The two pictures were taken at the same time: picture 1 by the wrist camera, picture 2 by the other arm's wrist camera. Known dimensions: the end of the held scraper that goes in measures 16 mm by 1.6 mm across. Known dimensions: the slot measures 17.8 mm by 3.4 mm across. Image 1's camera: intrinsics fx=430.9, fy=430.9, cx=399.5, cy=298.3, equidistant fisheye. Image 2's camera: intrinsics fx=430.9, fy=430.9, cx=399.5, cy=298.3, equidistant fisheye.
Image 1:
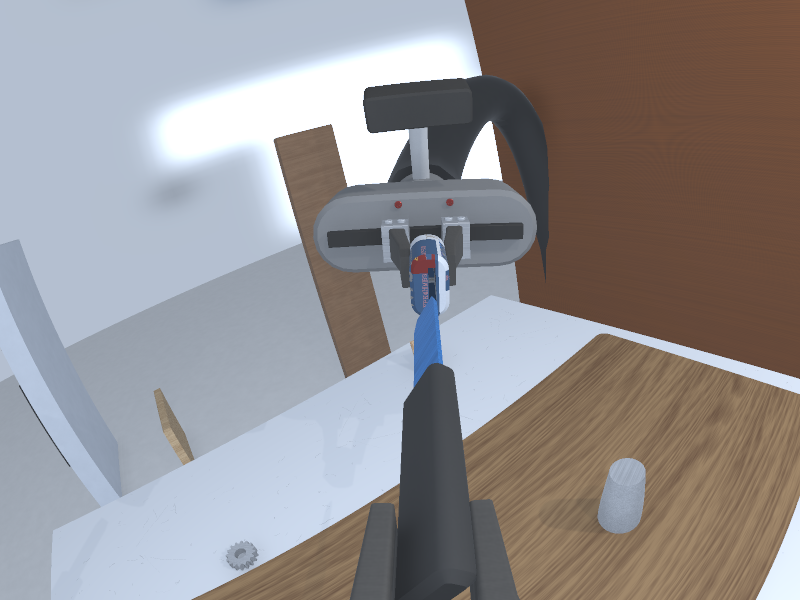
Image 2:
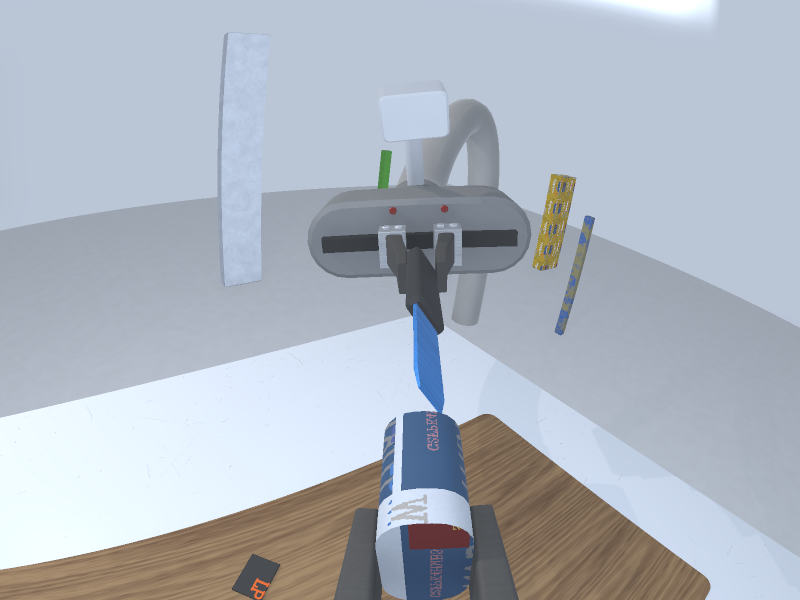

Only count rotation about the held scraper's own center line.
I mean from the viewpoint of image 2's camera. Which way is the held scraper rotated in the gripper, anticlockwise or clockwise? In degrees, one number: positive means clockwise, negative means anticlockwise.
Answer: -30.9
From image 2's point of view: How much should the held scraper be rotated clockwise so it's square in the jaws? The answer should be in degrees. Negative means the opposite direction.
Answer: 30.9
